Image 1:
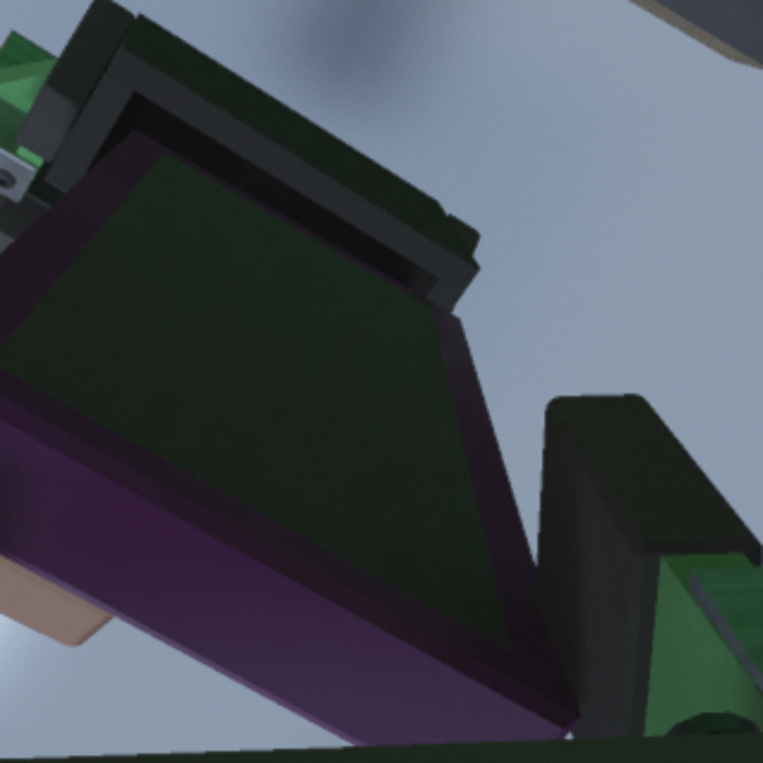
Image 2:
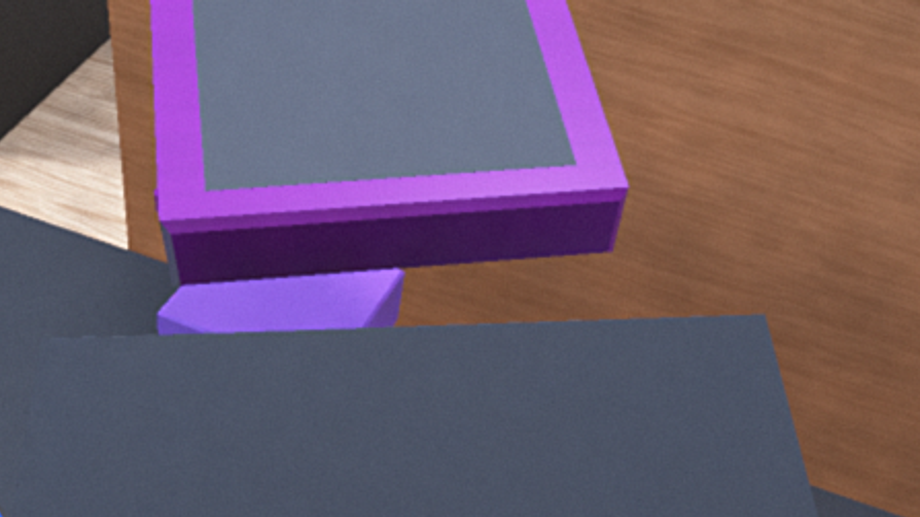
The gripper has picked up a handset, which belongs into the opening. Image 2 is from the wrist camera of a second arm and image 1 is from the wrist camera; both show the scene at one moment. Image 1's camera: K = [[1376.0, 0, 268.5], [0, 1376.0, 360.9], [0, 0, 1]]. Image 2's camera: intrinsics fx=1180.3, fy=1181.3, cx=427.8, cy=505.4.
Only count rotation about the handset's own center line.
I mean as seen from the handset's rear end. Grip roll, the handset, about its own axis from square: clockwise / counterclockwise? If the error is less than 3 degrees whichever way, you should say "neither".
clockwise
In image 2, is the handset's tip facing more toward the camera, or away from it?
toward
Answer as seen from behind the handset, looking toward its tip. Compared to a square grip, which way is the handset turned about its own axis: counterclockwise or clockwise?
clockwise
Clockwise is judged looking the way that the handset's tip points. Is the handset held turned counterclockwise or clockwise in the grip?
clockwise
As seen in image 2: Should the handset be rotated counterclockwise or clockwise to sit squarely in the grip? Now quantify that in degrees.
31.0 degrees clockwise
